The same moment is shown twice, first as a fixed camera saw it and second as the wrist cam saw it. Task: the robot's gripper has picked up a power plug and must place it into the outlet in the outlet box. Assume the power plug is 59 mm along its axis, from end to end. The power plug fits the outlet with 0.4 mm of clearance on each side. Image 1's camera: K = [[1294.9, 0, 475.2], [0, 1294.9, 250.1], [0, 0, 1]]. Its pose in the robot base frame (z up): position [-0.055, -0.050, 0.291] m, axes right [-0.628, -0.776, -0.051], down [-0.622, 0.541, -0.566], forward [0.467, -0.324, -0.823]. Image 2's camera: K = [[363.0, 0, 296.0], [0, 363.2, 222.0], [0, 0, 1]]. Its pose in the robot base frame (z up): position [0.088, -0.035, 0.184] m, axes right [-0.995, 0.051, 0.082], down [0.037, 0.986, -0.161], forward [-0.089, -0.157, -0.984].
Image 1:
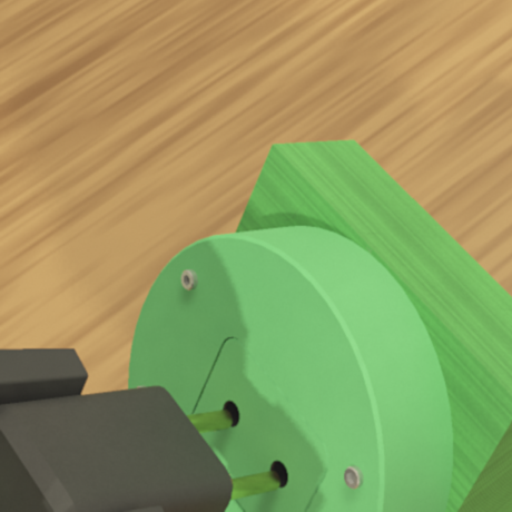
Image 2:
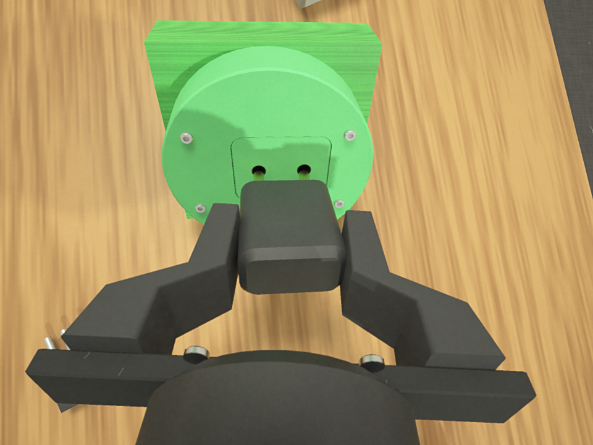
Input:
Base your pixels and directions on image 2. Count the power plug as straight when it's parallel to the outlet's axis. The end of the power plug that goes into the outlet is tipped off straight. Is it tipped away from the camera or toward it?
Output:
away
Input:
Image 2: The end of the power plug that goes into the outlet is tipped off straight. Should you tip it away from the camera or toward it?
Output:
toward
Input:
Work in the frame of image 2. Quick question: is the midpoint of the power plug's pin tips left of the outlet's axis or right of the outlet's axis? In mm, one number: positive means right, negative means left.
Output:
0
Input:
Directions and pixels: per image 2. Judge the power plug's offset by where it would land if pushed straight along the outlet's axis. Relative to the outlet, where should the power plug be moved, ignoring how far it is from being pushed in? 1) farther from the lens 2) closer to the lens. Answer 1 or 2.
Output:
2
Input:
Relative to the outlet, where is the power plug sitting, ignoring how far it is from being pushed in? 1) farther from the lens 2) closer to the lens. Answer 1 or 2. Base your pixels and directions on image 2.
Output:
1
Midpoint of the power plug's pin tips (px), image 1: [250, 449]
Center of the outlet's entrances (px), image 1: [254, 443]
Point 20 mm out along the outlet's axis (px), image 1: [178, 464]
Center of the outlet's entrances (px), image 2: [281, 170]
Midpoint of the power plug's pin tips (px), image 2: [281, 174]
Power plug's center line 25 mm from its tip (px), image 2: [285, 209]
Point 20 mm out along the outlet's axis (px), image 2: [284, 202]
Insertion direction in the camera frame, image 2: [-0.09, -0.70, 0.71]
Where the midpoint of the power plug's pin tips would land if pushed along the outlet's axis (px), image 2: [281, 174]
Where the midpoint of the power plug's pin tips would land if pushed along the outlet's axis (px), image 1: [251, 448]
